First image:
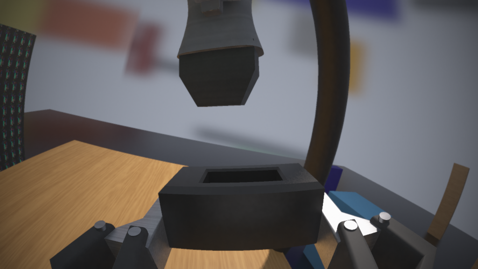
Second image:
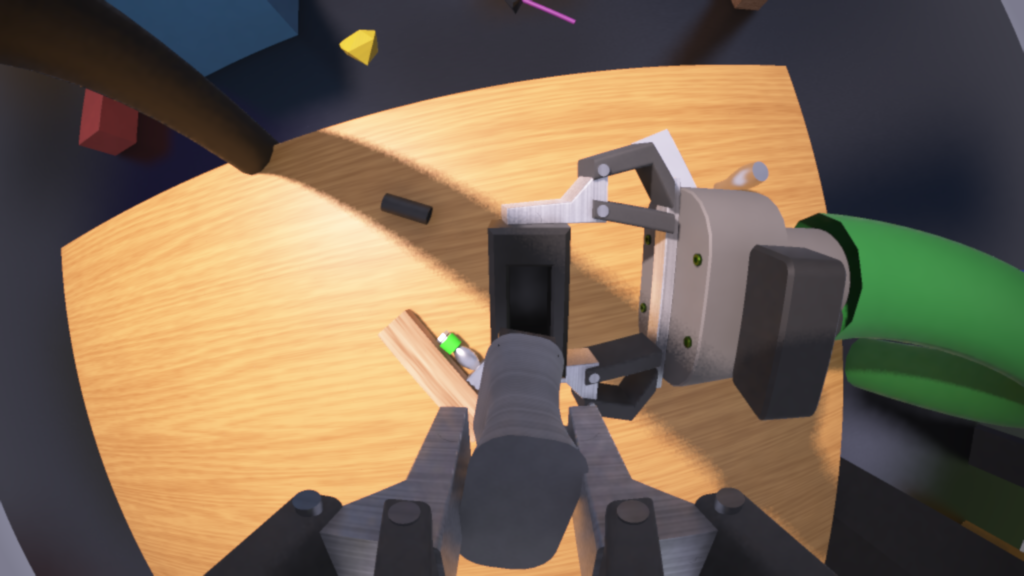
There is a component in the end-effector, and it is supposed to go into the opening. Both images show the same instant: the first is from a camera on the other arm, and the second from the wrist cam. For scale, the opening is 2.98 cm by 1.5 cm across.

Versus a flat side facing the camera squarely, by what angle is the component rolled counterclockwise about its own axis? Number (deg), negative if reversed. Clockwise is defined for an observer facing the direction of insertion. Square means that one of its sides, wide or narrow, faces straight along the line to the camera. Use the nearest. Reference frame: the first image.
-17
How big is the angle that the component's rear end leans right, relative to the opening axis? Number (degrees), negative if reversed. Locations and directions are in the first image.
0
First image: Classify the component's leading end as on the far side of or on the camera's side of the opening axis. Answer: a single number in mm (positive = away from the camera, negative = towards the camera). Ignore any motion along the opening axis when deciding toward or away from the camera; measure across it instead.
+5.2
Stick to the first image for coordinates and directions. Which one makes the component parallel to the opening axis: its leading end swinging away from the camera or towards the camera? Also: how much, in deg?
0°
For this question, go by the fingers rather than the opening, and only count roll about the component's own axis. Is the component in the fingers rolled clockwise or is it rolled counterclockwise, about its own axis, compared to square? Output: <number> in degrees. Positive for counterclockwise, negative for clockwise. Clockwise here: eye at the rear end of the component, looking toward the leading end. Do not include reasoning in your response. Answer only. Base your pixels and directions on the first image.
-12
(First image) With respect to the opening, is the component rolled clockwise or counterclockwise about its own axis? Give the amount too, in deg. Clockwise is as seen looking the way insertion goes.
clockwise, 12°
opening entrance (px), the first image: [242, 174]
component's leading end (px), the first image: [221, 105]
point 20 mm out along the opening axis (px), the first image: [241, 123]
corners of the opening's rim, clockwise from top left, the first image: [207, 169], [276, 167], [284, 179], [201, 181]
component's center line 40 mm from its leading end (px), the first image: [219, 14]
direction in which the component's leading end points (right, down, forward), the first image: [0.03, 0.99, 0.13]
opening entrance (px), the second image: [530, 308]
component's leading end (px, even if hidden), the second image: [516, 361]
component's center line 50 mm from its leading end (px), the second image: [516, 471]
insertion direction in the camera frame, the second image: [0.01, -0.28, 0.96]
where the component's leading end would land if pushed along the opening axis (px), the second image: [516, 328]
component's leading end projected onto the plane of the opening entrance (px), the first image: [224, 171]
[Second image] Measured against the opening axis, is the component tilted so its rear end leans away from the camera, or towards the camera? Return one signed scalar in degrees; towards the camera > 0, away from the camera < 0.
0
